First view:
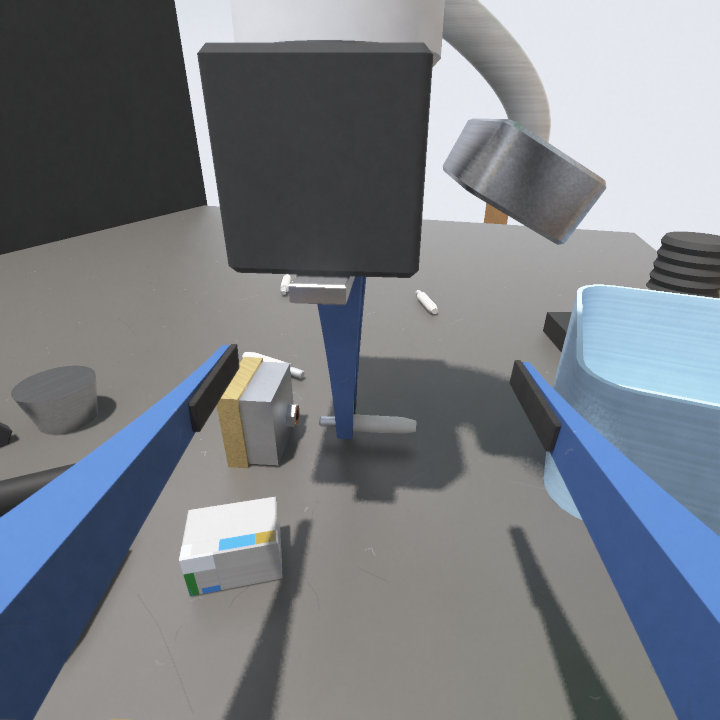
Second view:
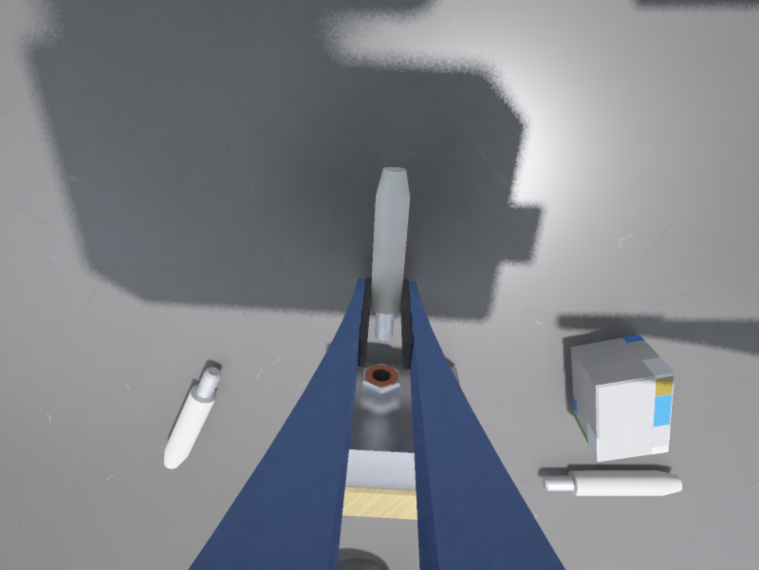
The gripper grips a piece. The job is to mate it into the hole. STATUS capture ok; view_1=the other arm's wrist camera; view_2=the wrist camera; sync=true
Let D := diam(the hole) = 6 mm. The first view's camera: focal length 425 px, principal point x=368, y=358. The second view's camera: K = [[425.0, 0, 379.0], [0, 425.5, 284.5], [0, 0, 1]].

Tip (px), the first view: x=319, y=421
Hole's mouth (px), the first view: x=297, y=415
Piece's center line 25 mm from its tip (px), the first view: x=367, y=423
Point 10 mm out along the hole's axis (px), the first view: x=316, y=416
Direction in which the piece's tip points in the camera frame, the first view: [-1.00, -0.04, 0.06]
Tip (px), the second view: x=383, y=338
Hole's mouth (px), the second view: x=381, y=375
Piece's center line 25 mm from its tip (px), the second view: x=388, y=262
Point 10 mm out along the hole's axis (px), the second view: x=383, y=348
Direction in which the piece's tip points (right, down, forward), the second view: [-0.05, 0.89, 0.46]
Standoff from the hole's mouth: 11.7 mm
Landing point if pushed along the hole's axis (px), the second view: x=381, y=368
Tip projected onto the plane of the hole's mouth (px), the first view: x=297, y=419

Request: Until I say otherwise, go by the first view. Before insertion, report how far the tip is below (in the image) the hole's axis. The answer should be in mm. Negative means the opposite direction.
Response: 2.4

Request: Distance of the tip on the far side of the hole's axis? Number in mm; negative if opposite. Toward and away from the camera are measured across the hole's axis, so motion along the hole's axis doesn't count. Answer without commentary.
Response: 1.9

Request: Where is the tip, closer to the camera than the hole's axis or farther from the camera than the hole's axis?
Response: Farther

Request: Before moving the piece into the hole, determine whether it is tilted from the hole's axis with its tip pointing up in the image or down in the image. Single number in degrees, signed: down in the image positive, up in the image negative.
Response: 0

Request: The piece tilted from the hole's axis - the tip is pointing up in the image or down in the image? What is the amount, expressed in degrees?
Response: 0 deg
